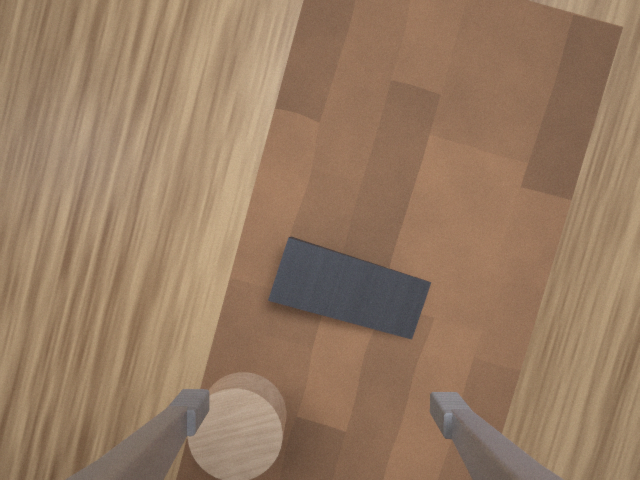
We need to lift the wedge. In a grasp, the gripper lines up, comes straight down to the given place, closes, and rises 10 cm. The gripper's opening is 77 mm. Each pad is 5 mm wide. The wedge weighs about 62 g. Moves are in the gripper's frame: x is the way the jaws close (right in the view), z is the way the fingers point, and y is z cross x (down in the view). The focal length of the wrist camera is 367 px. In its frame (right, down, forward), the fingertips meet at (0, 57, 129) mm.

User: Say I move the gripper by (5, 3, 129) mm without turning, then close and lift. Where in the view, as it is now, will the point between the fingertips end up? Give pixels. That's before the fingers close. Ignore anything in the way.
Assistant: (328, 318)

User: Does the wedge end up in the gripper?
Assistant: No

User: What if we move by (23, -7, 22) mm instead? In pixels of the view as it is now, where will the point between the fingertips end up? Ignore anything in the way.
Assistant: (375, 360)

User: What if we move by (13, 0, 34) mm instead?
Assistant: (349, 365)
